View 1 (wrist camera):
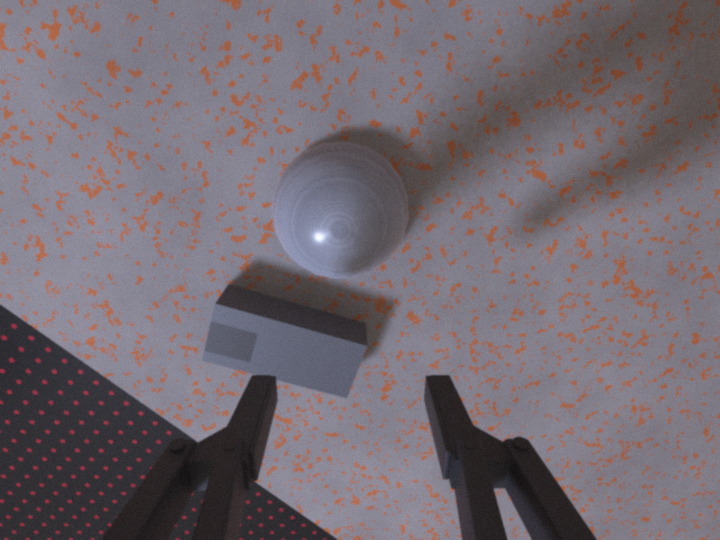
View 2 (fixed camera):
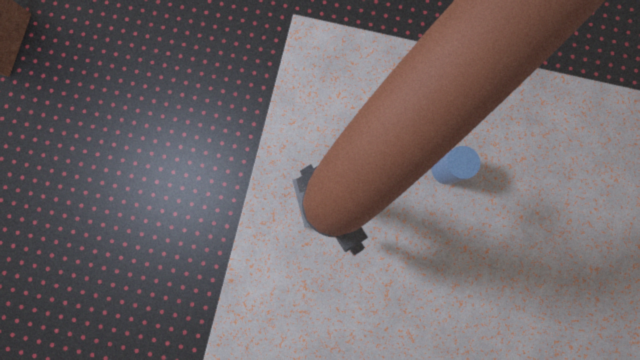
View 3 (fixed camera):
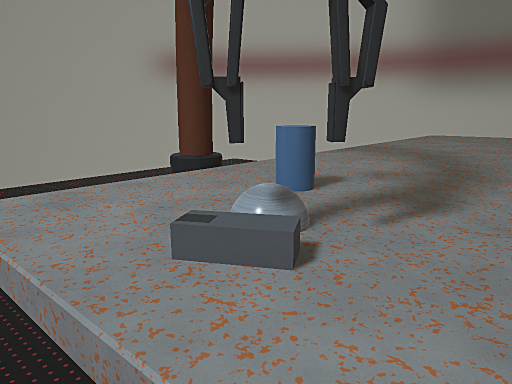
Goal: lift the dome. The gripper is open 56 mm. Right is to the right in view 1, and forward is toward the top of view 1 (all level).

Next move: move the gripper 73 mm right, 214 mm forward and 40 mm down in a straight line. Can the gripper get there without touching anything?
No.
